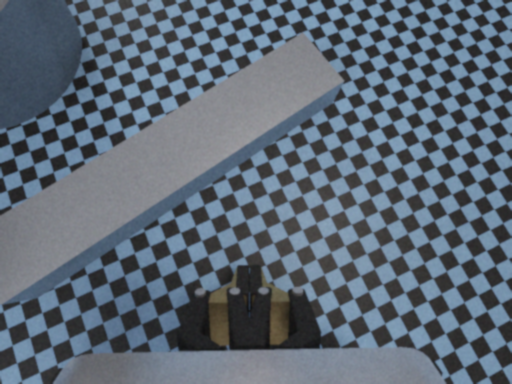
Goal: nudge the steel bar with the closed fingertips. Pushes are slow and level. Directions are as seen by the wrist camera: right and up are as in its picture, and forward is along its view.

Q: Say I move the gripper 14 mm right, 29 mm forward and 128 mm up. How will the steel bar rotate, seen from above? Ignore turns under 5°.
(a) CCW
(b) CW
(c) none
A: a

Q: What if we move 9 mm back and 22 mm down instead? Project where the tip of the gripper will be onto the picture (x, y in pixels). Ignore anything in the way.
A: (248, 337)
